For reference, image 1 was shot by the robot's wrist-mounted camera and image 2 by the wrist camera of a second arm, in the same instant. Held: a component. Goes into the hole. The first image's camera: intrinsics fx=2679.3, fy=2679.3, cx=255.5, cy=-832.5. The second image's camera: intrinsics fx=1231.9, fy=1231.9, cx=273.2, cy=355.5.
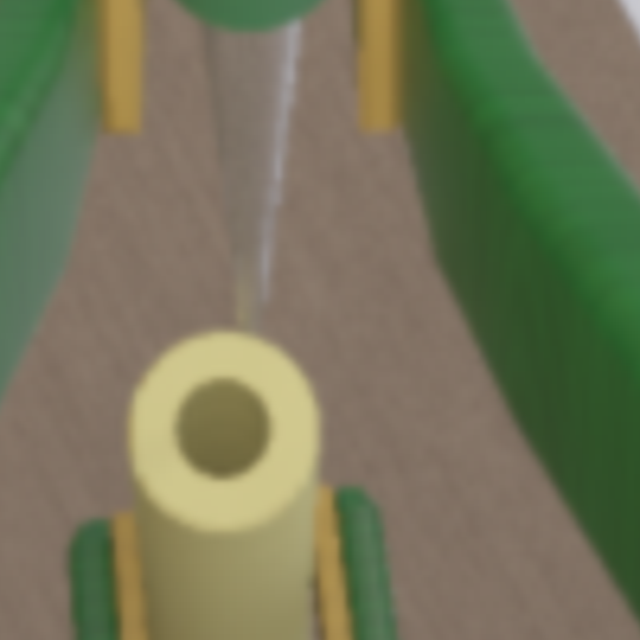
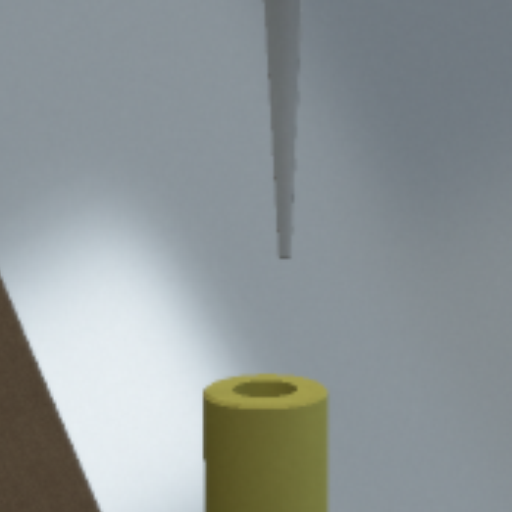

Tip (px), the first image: (251, 325)
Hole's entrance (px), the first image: (223, 427)
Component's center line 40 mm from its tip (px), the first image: (250, 57)
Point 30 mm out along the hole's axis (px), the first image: (218, 258)
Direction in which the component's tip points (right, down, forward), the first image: [0.00, 0.70, 0.71]
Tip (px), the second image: (284, 258)
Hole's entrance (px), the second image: (265, 388)
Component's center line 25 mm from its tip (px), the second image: (283, 19)
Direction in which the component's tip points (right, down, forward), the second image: [0.01, 0.97, 0.23]
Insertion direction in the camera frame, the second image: [0.01, 0.97, 0.23]
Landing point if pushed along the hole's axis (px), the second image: (285, 385)
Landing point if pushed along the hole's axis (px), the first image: (251, 402)

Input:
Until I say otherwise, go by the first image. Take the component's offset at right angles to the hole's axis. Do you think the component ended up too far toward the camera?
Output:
No

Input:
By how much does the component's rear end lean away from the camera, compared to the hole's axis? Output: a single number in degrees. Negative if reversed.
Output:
0

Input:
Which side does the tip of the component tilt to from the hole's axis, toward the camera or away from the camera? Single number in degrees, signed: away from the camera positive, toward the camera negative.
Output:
0

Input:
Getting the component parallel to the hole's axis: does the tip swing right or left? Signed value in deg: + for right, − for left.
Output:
0

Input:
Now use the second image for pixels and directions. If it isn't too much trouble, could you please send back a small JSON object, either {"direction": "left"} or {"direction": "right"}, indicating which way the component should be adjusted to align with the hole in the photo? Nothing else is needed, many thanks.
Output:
{"direction": "left"}

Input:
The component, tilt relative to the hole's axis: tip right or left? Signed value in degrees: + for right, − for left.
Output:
0
